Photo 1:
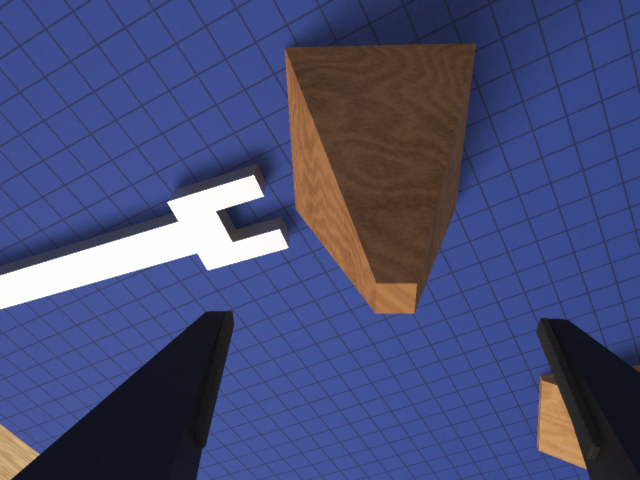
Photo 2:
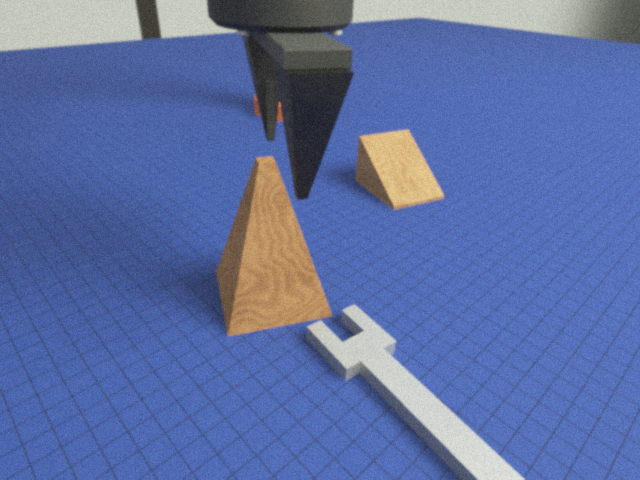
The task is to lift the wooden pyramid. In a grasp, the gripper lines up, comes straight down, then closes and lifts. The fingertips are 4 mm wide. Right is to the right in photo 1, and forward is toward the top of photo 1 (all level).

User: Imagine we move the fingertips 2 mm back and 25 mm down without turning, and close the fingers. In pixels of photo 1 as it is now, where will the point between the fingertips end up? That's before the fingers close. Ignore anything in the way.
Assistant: (379, 257)

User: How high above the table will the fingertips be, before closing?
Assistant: 53 mm

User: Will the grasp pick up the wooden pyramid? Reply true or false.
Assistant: true

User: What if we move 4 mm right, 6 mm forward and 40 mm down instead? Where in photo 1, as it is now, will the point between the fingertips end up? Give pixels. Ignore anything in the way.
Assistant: (392, 201)

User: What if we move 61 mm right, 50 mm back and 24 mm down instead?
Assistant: (575, 397)

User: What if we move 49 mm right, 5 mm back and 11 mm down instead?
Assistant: (593, 309)

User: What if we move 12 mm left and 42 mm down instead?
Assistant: (330, 214)

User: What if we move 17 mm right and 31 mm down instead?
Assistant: (445, 238)

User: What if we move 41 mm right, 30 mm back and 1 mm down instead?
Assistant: (545, 415)
